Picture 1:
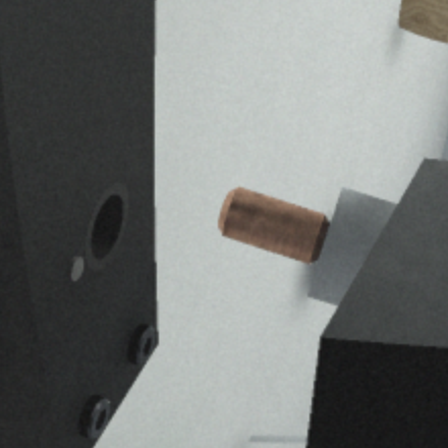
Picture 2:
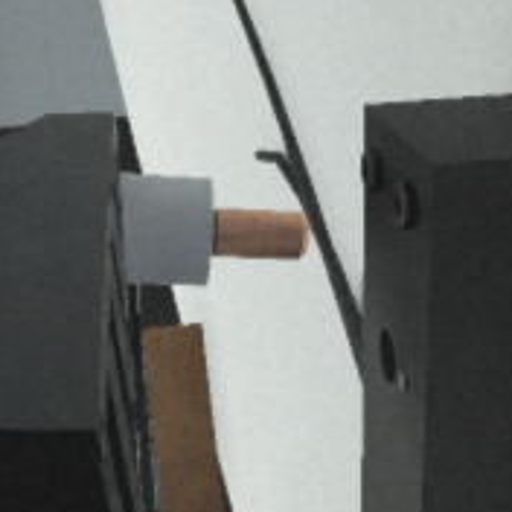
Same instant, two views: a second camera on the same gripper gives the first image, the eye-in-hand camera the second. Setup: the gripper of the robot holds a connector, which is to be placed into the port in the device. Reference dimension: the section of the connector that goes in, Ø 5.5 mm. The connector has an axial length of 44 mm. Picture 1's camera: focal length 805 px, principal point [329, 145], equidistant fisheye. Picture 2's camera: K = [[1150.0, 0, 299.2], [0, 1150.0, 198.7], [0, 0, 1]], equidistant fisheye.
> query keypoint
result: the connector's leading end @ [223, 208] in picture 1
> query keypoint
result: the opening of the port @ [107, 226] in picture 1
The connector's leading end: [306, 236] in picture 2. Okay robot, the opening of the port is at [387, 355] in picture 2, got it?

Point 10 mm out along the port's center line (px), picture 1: [214, 260]
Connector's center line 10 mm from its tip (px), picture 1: [315, 238]
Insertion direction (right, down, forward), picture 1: [-0.95, -0.25, 0.17]
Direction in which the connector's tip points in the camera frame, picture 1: [-0.95, -0.30, 0.03]
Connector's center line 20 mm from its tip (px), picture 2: [126, 228]
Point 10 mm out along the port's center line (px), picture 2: [293, 368]
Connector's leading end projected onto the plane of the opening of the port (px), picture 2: [346, 232]
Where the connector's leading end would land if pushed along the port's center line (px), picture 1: [182, 196]
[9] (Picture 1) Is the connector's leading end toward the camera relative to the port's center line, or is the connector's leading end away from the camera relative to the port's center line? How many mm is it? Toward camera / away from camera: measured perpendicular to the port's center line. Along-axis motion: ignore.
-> Away, 16.9 mm
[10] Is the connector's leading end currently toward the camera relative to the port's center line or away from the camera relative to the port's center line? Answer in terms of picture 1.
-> Away
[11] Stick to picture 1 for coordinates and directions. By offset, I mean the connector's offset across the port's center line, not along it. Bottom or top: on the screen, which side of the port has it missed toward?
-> top
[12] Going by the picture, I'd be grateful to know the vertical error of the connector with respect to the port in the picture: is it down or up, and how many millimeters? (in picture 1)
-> Up, 4.8 mm
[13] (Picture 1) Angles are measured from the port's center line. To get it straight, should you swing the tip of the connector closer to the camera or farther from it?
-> farther
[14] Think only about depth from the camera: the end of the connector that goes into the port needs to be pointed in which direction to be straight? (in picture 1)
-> Away from the camera
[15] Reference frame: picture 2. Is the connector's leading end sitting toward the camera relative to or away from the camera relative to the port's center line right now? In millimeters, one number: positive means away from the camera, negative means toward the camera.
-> 11.0
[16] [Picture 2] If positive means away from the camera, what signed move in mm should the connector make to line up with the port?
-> -11.0 mm
